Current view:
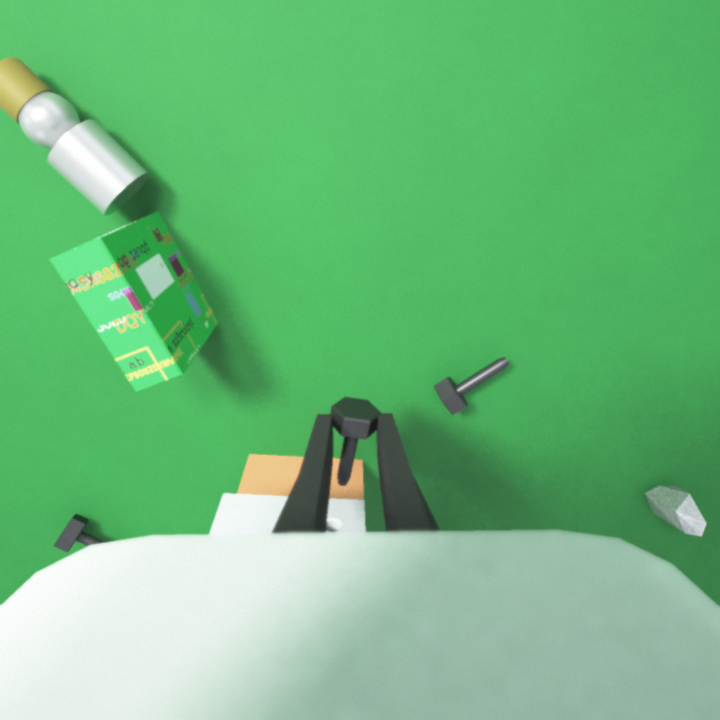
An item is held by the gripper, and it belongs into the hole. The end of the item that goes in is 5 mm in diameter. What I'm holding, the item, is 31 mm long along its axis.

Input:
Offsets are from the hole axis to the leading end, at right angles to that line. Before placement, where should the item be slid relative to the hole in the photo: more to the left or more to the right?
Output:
It should be slid more to the left.
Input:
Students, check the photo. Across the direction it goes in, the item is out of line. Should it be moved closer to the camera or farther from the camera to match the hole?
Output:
Closer
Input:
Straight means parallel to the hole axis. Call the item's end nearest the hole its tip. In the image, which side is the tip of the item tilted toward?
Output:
Left
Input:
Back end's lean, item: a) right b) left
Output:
a
